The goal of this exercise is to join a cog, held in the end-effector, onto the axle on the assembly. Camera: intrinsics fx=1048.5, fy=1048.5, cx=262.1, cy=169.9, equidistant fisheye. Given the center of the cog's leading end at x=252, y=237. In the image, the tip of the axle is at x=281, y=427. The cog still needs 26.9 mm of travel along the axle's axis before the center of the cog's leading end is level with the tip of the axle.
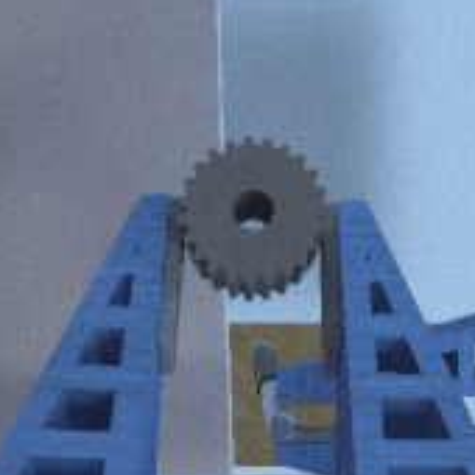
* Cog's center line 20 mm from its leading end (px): x=253, y=213
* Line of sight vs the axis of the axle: 10°
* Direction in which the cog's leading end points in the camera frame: [-0.01, 0.22, 0.98]
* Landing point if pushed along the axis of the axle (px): x=250, y=238

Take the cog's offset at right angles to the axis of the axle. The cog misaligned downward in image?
No

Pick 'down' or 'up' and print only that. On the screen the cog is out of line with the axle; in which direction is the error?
up

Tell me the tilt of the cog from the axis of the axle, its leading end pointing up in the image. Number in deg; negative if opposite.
-9
